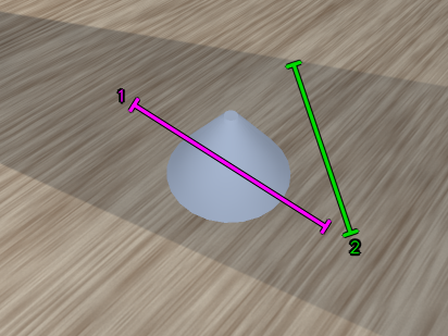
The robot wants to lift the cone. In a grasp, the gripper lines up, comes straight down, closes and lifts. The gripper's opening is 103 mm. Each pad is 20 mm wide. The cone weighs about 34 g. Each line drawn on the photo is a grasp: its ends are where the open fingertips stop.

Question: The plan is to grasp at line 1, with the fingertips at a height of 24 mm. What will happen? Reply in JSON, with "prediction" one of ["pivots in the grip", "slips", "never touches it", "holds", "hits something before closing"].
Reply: {"prediction": "slips"}
